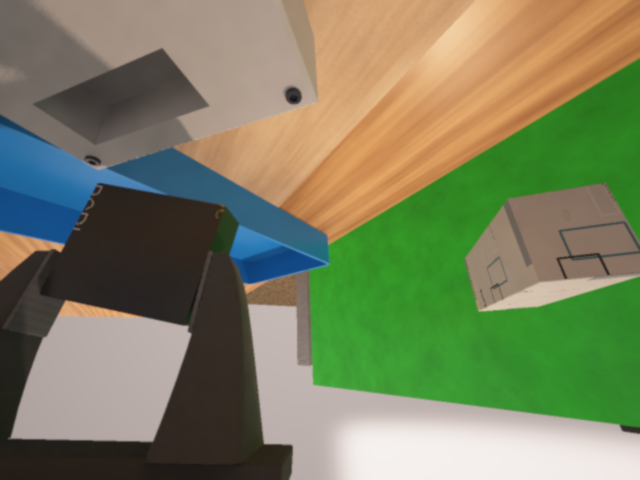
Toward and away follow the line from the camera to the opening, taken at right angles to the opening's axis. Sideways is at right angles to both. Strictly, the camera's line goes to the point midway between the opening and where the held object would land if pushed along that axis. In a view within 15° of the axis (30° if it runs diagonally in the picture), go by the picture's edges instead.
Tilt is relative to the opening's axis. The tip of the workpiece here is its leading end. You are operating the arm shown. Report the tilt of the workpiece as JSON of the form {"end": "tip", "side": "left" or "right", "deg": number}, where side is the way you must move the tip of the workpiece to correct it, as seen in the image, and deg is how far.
{"end": "tip", "side": "left", "deg": 8}

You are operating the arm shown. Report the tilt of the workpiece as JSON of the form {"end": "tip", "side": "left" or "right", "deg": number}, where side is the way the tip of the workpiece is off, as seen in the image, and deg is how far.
{"end": "tip", "side": "right", "deg": 8}

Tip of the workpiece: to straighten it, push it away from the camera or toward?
Away

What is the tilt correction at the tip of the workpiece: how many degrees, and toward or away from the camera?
12° away from the camera

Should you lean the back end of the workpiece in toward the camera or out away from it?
toward

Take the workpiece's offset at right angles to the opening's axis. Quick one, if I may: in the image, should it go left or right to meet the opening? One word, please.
left

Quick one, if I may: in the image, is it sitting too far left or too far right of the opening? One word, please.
right

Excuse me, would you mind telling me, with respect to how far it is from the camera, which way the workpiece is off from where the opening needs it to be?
Too far from the camera
